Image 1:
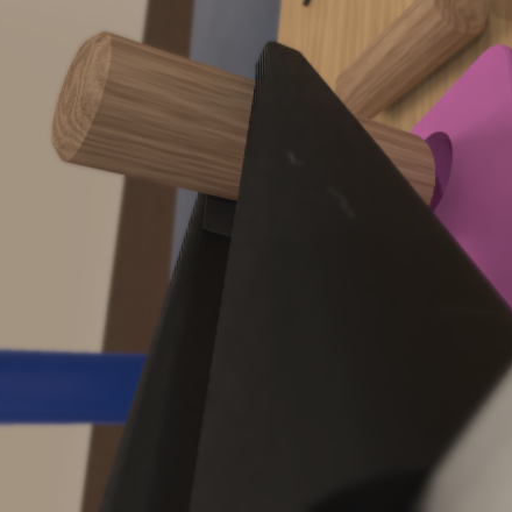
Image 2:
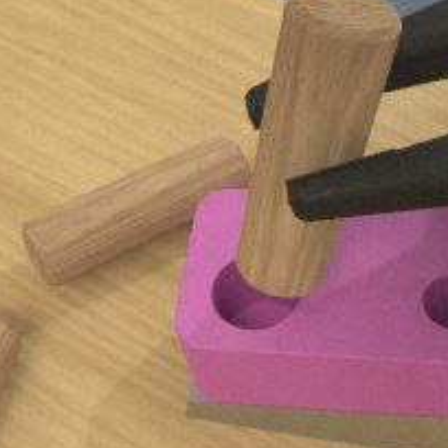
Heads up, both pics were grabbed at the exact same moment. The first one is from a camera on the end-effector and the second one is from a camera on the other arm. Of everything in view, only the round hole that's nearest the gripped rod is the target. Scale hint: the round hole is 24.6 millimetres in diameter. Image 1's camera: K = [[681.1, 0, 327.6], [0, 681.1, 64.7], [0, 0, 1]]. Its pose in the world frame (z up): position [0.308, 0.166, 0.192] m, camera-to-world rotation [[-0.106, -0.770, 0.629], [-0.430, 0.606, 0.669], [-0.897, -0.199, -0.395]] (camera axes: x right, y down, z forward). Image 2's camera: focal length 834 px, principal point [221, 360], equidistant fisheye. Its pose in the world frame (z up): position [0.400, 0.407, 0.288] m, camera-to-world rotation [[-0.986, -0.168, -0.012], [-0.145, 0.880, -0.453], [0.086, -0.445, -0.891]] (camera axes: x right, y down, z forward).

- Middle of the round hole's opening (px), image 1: [425, 177]
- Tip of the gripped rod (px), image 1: [405, 184]
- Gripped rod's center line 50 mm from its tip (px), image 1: [218, 132]
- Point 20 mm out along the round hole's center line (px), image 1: [354, 150]
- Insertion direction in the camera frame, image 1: [0.90, 0.36, 0.24]
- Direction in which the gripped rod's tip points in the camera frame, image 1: [0.80, 0.30, 0.52]
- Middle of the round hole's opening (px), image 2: [255, 291]
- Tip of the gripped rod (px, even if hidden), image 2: [280, 267]
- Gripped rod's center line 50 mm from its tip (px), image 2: [318, 116]
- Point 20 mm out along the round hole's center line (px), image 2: [247, 247]
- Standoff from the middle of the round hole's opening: 7.5 mm
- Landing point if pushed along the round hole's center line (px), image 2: [282, 283]
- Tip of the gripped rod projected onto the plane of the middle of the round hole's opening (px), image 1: [432, 194]
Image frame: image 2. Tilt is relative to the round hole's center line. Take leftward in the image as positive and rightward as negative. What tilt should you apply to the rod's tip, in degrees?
-15°
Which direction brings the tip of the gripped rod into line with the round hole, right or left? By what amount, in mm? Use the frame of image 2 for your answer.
Left, 7.4 mm
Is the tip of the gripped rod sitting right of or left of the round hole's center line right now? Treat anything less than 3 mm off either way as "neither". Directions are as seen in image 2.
Right
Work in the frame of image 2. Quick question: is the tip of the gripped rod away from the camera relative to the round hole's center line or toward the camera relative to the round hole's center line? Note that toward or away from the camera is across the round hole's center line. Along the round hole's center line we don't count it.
Away
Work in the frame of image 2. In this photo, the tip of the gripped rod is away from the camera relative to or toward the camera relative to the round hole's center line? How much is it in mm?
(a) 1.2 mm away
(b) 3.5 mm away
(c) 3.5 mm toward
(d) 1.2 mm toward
a
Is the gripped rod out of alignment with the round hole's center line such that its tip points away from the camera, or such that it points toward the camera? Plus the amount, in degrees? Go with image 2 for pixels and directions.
Toward, 7 deg
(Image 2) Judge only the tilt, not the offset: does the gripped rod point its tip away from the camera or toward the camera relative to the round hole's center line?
Toward
